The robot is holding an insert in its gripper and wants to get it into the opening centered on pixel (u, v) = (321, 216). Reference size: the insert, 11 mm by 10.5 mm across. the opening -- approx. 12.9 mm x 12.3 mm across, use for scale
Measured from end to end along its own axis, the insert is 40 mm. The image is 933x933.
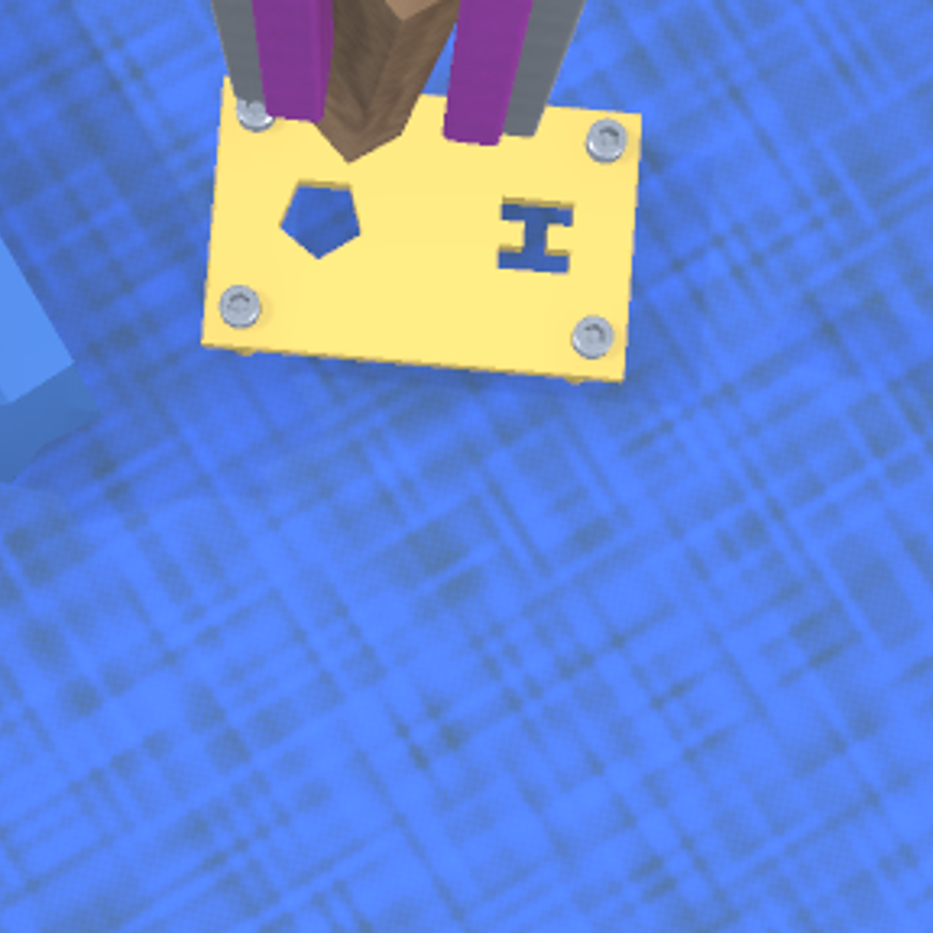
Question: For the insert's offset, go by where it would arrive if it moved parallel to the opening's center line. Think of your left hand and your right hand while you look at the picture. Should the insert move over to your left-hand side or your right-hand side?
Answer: It should move over to the left-hand side.
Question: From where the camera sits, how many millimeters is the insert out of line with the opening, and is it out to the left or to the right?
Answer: 4.3 mm, to the right
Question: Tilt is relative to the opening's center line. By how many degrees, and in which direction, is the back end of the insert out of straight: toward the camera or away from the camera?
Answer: 16.6°, toward the camera
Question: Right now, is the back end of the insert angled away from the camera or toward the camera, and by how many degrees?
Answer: Toward the camera, 16.6 degrees
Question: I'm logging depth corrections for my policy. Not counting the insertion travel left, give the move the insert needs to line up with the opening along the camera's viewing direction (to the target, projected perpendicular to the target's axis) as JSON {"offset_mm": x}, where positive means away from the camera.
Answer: {"offset_mm": 10.7}
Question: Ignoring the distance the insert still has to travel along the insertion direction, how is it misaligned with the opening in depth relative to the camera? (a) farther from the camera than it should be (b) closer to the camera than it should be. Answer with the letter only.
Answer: b
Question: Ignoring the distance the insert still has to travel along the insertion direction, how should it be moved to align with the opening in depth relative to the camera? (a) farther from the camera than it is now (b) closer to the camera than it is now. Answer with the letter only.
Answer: a
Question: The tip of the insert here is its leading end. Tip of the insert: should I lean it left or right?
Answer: Right.
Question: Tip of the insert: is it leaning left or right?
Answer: Left.
